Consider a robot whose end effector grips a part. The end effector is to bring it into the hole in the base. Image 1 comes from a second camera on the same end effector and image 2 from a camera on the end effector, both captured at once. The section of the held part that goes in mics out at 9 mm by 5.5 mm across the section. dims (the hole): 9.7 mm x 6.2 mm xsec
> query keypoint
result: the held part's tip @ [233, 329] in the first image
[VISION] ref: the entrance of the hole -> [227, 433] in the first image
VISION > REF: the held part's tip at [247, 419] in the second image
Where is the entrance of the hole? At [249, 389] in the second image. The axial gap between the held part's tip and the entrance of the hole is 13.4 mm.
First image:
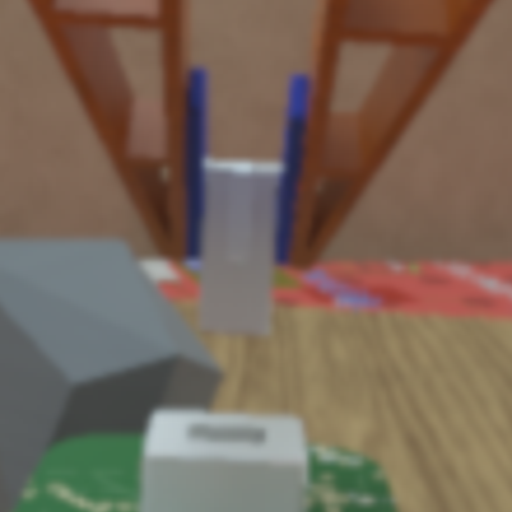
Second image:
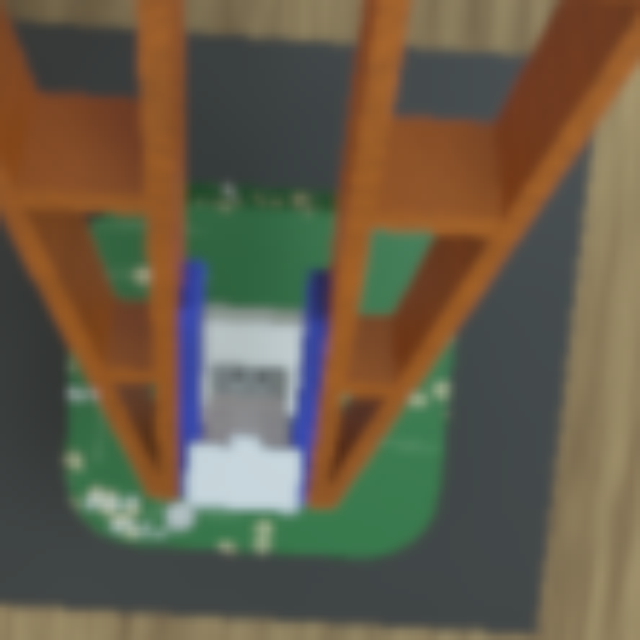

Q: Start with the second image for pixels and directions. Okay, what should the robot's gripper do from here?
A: It's lined up and straight, so slide it straight in.
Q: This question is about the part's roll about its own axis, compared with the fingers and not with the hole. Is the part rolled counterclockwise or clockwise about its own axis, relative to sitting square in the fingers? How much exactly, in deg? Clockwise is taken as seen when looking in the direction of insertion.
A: 0 deg
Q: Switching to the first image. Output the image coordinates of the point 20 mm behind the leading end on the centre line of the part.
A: [243, 171]
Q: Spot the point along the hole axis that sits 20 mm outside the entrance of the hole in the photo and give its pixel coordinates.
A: [236, 277]
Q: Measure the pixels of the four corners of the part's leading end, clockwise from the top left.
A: [198, 322], [268, 326], [269, 337], [196, 333]
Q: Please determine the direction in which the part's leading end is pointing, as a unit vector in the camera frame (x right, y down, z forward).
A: [-0.06, 1.00, 0.07]
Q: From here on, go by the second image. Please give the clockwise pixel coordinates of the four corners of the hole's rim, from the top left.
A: [209, 362], [291, 366], [287, 416], [207, 411]
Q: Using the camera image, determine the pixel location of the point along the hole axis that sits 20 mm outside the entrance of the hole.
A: [246, 436]
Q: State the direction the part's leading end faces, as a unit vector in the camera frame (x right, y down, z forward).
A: [-0.02, -0.22, 0.97]
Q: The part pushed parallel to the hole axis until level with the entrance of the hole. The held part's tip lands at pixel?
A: [249, 389]
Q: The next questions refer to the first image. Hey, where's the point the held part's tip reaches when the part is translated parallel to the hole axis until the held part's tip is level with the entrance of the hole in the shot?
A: [227, 433]
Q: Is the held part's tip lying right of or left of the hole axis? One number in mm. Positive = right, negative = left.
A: 0
